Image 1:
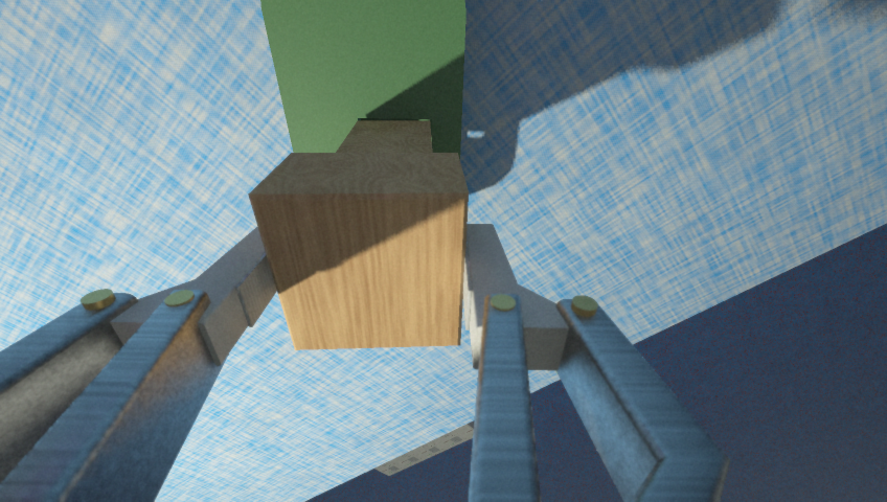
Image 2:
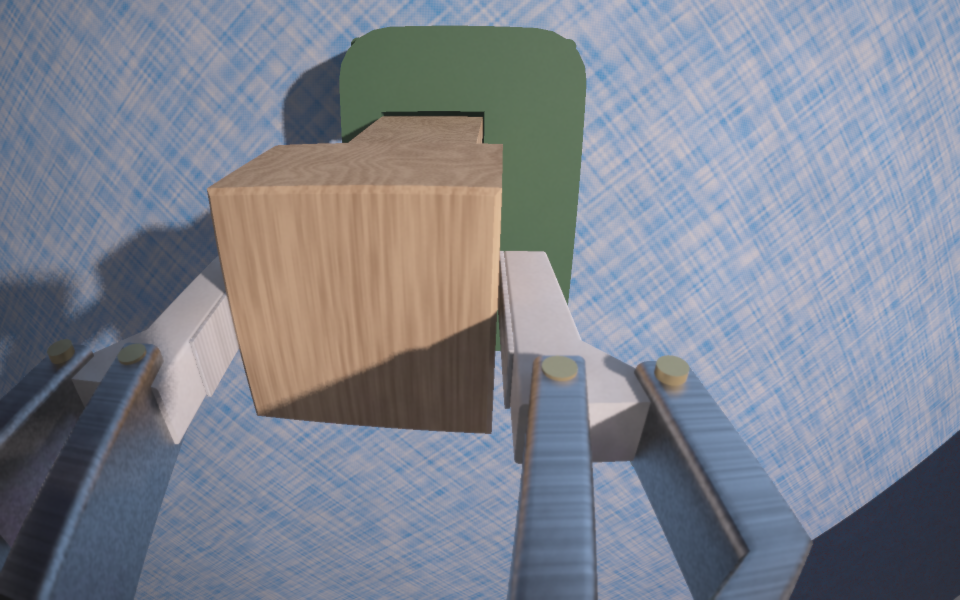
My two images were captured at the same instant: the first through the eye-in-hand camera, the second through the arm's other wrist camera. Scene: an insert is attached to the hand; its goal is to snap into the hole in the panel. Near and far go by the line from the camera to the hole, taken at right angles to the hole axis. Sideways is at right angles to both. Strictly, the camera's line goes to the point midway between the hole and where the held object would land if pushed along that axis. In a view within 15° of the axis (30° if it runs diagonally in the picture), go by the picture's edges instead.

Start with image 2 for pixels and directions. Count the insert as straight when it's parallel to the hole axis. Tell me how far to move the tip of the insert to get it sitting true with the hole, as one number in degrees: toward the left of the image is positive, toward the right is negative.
3°
